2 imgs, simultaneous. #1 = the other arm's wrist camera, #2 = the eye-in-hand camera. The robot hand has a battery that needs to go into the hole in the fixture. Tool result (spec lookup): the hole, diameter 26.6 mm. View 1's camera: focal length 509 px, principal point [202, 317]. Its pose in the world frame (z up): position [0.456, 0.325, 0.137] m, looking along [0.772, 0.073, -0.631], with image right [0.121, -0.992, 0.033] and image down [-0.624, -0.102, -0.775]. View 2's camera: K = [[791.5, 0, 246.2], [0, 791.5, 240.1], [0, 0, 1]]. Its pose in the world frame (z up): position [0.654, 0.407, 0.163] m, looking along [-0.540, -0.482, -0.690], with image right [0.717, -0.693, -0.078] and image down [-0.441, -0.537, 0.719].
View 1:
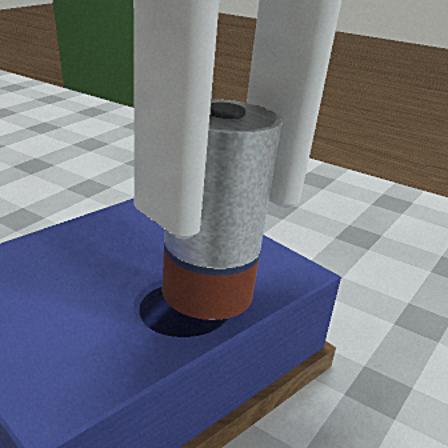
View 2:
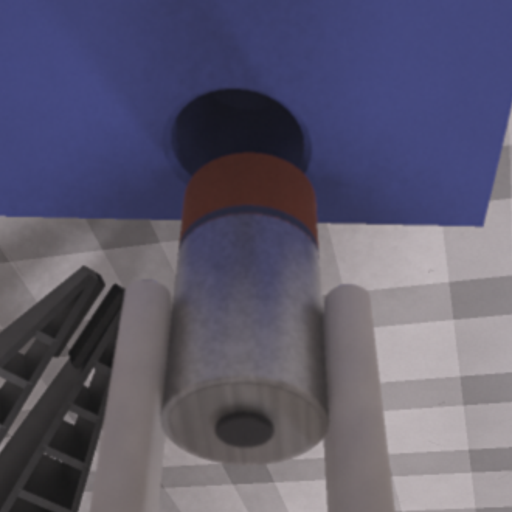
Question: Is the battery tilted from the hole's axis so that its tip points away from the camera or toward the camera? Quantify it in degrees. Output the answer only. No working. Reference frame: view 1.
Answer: Toward, 2°
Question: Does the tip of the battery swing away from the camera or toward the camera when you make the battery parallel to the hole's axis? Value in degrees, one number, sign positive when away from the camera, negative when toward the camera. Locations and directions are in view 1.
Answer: 2
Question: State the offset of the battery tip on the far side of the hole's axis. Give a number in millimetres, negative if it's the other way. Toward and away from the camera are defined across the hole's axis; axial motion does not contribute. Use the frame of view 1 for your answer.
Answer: -3.7
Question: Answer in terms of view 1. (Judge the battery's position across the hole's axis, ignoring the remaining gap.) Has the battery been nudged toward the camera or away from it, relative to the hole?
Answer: Toward it
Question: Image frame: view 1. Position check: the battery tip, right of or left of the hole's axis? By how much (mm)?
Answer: Right, 7.1 mm
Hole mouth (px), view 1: [182, 304]
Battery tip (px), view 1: [207, 293]
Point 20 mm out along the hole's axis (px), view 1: [183, 247]
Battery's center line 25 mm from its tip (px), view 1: [215, 213]
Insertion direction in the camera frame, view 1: [-0.03, 0.77, 0.63]
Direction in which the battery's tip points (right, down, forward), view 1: [-0.08, 0.80, 0.60]
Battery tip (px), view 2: [249, 202]
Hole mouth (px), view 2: [236, 148]
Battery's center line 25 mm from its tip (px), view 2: [247, 300]
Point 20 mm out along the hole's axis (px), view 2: [227, 220]
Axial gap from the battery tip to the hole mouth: 7.3 mm
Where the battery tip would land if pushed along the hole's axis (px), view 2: [252, 177]
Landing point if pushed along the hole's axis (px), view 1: [206, 313]
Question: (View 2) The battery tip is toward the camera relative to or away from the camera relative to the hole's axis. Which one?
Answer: Away
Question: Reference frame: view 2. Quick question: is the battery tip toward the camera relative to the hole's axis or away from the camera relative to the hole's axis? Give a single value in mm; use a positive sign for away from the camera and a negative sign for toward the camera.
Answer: 7.0
